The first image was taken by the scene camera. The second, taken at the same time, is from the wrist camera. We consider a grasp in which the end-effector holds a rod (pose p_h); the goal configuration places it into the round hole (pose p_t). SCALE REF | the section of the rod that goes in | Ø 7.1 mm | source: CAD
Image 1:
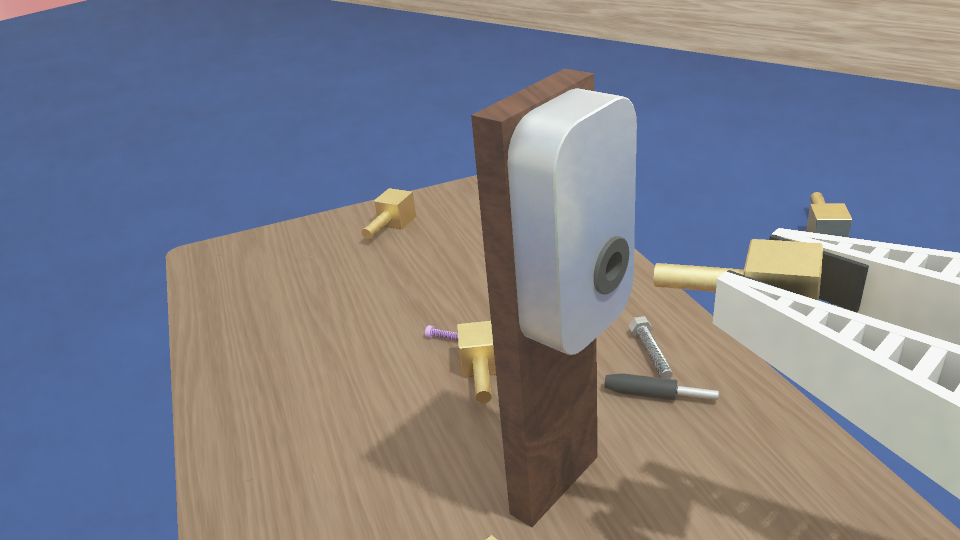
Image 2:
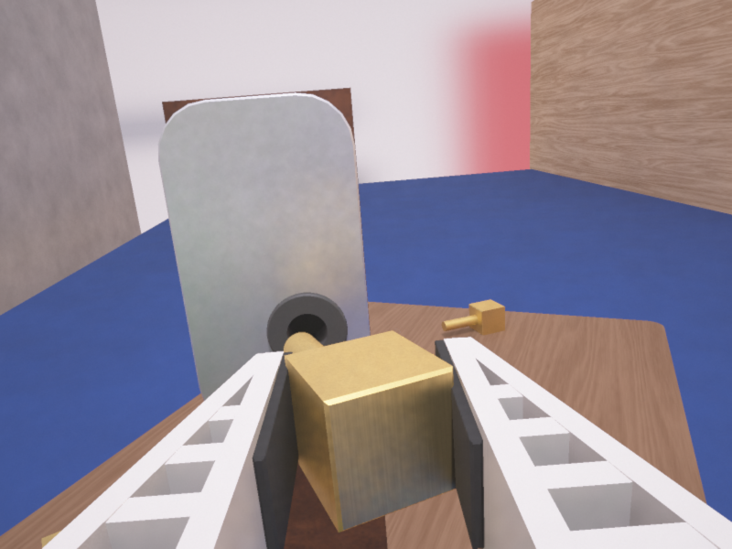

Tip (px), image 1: (656, 274)
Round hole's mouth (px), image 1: (614, 266)
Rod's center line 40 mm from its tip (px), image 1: (800, 286)
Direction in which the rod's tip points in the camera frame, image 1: [-0.91, -0.08, 0.40]
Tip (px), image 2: (300, 349)
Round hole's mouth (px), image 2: (307, 332)
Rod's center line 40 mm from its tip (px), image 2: (382, 433)
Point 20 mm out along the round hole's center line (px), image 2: (306, 370)
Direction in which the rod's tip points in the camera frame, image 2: [-0.40, -0.17, 0.90]
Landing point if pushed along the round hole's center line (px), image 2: (302, 322)
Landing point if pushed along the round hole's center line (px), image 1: (612, 260)

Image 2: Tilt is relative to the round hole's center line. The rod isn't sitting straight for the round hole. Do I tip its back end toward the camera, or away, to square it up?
Away

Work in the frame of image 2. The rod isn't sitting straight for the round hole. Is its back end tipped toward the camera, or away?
Toward

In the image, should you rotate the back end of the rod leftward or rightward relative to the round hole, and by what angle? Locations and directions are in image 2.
Leftward, 18°

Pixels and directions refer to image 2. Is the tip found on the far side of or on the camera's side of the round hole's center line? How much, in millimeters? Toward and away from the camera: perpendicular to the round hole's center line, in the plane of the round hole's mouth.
Camera's side, 2.4 mm

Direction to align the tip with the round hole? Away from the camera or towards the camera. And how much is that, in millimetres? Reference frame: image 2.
Away, 2.4 mm

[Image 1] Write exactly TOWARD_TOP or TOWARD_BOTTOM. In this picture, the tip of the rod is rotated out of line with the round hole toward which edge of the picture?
TOWARD_BOTTOM

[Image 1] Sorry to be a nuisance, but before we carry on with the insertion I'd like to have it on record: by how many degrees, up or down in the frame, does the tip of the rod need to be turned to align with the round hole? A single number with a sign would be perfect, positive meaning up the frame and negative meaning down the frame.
+13°

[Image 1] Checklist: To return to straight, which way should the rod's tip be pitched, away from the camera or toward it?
The tip should be pitched 13° away from the camera.

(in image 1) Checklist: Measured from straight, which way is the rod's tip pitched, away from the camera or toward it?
The tip is pitched 13° toward the camera.
